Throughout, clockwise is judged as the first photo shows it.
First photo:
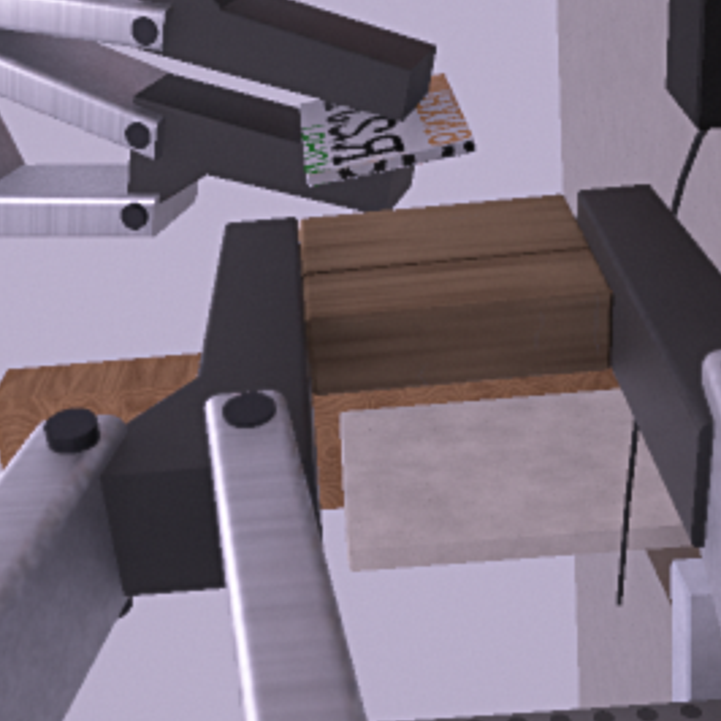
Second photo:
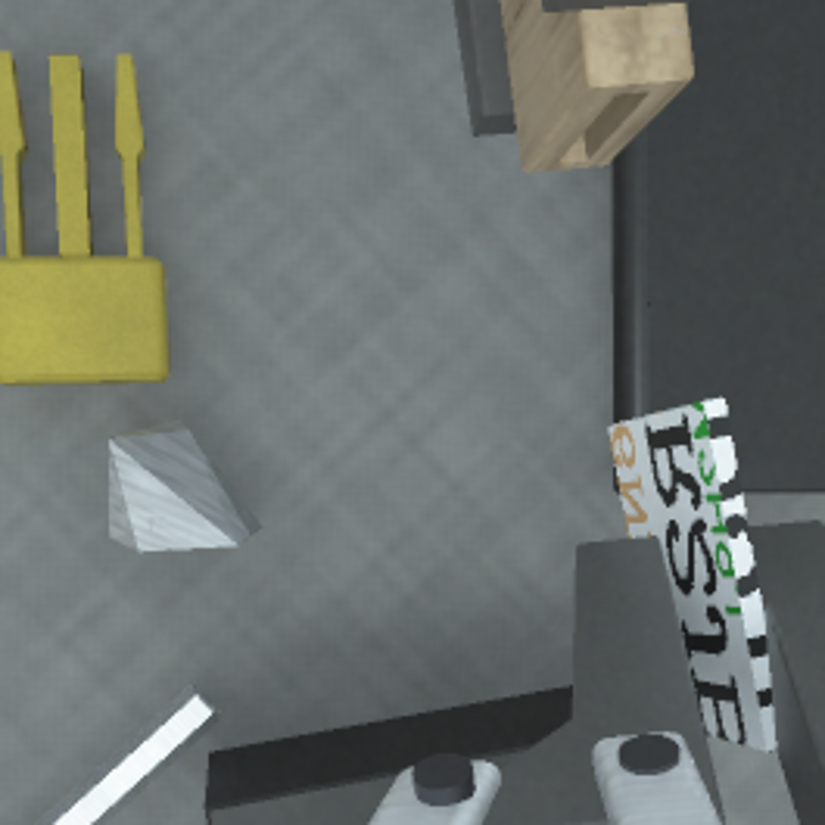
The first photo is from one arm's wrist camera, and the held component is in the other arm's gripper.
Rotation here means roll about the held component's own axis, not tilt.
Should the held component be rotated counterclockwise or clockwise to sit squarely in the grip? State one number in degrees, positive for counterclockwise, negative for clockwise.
-19
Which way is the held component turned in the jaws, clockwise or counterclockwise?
counterclockwise
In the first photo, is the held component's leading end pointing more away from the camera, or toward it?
toward
